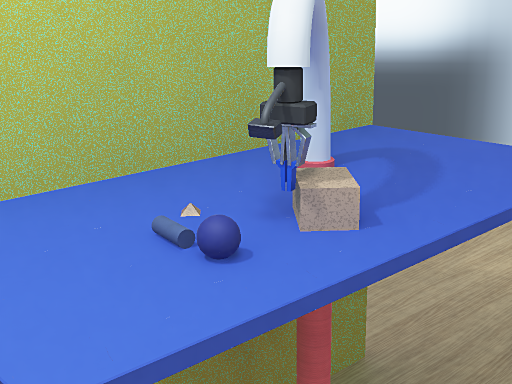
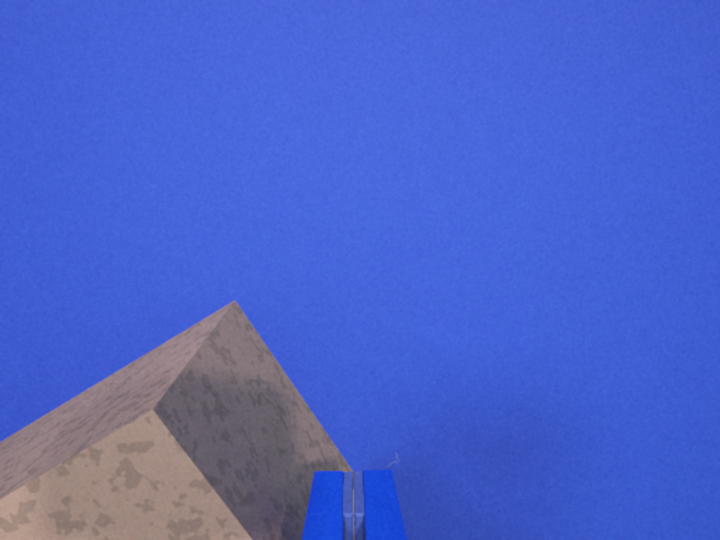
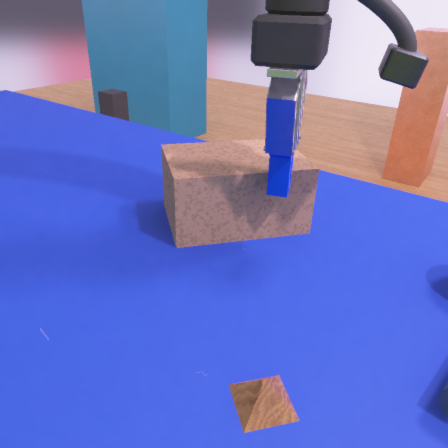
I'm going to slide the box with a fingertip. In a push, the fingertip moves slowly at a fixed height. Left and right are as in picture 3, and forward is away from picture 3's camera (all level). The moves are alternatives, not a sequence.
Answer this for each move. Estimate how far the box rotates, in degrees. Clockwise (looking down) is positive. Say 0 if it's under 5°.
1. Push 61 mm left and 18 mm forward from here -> 19
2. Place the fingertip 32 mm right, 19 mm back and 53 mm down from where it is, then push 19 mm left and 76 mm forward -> -33
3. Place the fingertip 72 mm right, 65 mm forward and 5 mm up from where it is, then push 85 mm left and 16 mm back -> 12
